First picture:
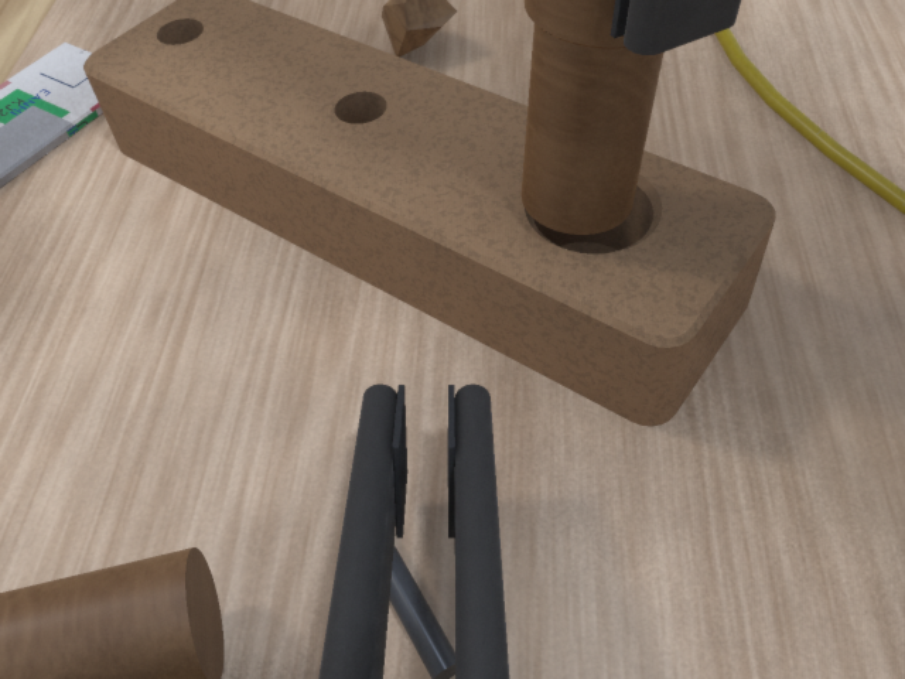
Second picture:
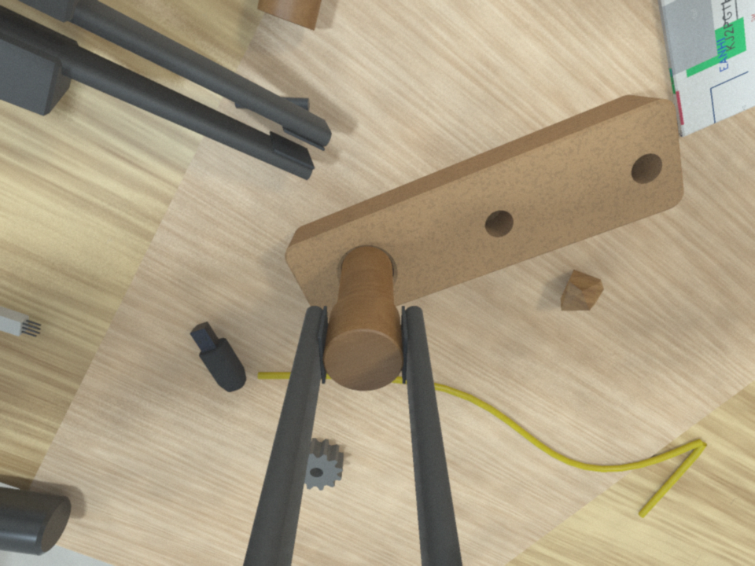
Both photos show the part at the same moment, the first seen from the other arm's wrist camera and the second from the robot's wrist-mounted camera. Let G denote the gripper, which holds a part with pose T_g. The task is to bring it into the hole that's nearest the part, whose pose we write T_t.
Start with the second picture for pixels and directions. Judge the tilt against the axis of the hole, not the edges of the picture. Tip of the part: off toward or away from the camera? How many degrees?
Toward, 4°
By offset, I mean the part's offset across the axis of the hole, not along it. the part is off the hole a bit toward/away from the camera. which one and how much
toward, 3.7 mm
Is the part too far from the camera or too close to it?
Too close to the camera, by 3.7 mm.
